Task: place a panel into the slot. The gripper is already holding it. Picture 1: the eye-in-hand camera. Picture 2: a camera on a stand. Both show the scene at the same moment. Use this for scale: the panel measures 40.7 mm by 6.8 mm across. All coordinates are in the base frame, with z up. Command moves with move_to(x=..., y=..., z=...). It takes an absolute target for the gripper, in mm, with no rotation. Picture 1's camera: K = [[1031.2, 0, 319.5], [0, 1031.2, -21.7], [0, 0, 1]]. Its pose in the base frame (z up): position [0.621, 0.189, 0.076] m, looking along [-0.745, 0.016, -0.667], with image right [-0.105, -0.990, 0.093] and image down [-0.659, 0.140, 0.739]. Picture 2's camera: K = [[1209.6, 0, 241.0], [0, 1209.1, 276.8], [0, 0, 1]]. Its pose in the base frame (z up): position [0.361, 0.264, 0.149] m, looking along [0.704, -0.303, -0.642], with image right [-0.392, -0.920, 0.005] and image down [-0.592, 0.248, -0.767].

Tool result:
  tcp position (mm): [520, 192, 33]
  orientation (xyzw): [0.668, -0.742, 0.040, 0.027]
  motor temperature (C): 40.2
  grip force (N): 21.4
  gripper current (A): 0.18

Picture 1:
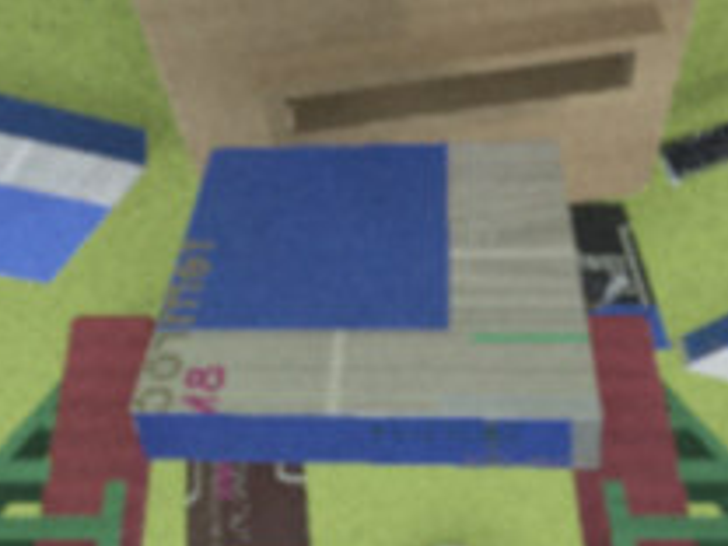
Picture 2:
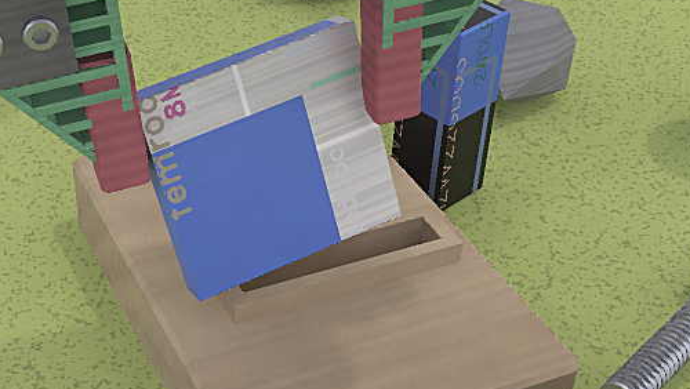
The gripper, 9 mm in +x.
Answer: move_to(x=529, y=192, z=33)
